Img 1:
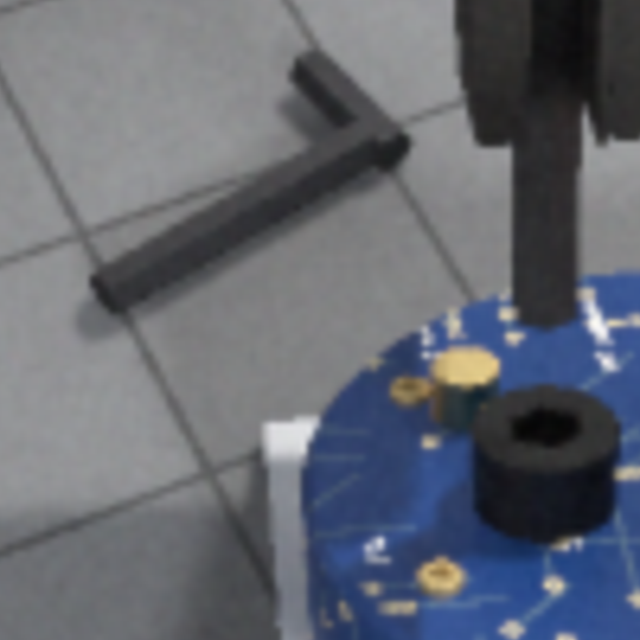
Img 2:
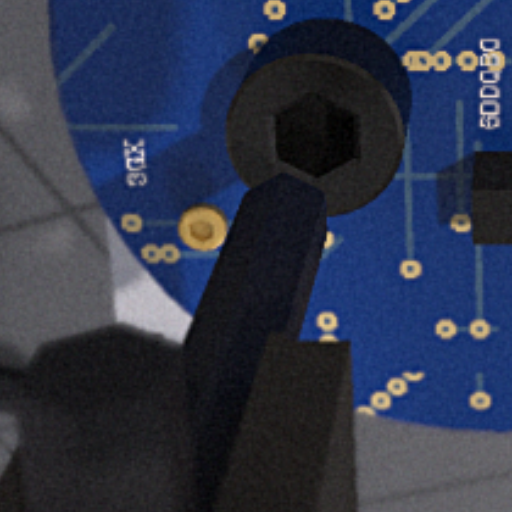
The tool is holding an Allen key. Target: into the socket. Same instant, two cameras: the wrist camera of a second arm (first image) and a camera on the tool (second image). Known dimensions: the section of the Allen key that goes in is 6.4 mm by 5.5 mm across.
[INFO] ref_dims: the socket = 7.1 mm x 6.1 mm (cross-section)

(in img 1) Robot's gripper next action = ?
It's lined up and straight, so push it straight in.
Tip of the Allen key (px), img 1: (545, 314)
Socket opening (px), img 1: (545, 424)
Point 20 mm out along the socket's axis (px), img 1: (547, 236)
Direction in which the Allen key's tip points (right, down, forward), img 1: [-0.02, 0.78, 0.62]
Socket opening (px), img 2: (314, 139)
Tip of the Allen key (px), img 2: (287, 210)
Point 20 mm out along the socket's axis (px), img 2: (270, 270)
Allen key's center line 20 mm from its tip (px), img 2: (229, 378)
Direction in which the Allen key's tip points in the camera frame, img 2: [0.00, -0.32, 0.95]
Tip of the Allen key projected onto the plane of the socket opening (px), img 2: (311, 139)
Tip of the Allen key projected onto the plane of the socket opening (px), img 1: (543, 424)
